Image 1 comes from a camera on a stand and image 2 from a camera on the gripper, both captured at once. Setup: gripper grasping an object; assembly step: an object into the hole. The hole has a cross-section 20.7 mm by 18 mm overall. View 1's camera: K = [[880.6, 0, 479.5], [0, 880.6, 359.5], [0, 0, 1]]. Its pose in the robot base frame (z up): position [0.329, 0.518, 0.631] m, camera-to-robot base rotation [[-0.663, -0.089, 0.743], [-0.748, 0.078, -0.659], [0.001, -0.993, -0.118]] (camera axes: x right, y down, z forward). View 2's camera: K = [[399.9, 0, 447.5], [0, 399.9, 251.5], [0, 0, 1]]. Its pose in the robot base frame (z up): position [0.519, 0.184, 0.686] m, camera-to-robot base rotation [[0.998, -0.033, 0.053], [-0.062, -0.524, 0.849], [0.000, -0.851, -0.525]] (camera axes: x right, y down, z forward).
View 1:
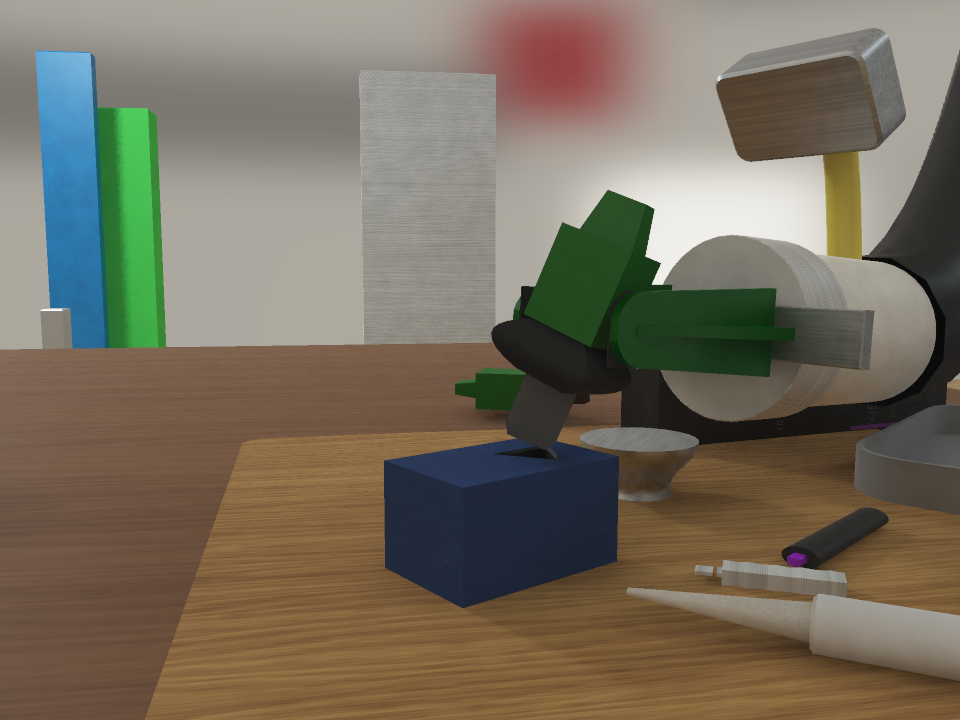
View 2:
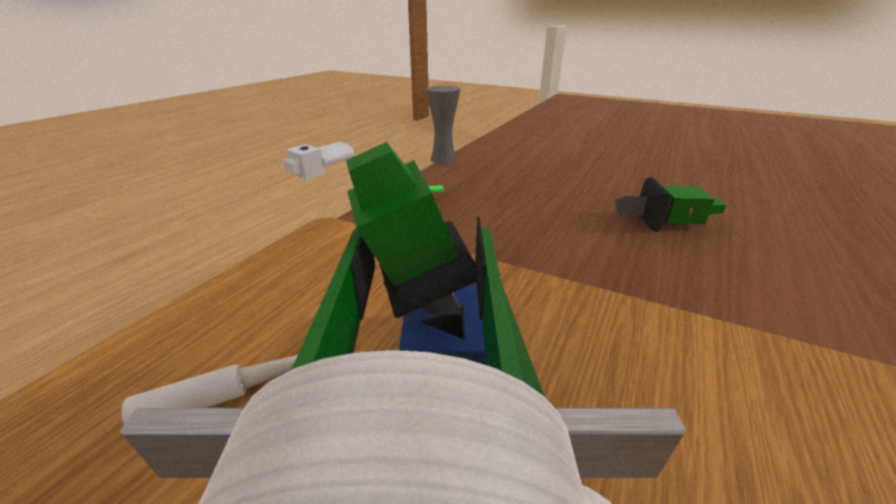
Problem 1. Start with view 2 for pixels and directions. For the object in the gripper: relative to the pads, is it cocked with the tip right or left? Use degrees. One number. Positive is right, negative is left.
17
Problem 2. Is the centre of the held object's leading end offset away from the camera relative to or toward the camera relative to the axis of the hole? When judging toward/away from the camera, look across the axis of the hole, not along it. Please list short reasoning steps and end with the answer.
View 2: tip at [447, 307], hole at [448, 321]
View 1: tip at [526, 439], hole at [533, 452]
Let g be the gap along the axis, d the offset away from view 2's camera, and s the offset to the right in view 2
s ≈ -0.5 mm
In view 2 it looks 6.0 mm out along the axis: 0.75 g + 0.66 d = 6.0
In view 1 it looks 4.3 mm out along the axis: 0.98 g - 0.15 d + 0.17 s = 4.3
Solving: g = 5.0 mm, d = 3.4 mm
Answer: Away
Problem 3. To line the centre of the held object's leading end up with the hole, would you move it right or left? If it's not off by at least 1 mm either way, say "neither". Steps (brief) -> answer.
Tip at [447, 307], hole at [448, 321]
Gap along the axis ≈ 5.0 mm
Pushed straight in, it lands at [447, 316]
Its miss has a component of 1.0 px left
Scale that way ≈ 2.23 px/mm
Offset = 1.0 / 2.23 = 0.4 mm
Answer: neither
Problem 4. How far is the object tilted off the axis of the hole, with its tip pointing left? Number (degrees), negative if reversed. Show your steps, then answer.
Tip at [447, 307]
50 mm back along its center line: [406, 229]
If it were straight, that would be at [447, 204]
The difference has a component of 39.8 px left
At about 2.71 px/mm, that's 39.8 / 2.71 = 14.7 mm
Its tail end leans asin(14.7 / 50) = 17° that way, so its tip points right
Answer: -17
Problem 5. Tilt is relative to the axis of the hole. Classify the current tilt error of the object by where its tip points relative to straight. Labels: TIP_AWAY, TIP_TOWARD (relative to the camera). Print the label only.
TIP_AWAY
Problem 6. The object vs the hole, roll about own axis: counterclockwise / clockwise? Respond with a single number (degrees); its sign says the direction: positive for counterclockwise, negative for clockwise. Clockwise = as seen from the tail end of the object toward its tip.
16
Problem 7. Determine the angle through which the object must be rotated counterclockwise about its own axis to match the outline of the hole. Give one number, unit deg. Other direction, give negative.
-16
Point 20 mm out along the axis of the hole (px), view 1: [534, 391]
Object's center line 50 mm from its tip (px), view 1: [589, 296]
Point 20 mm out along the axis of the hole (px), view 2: [448, 284]
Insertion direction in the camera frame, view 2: [0.00, 0.85, 0.53]
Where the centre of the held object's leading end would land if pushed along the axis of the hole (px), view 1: [526, 454]
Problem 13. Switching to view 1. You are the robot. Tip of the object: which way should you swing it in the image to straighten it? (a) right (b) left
a
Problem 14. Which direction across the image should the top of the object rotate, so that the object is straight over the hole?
Left
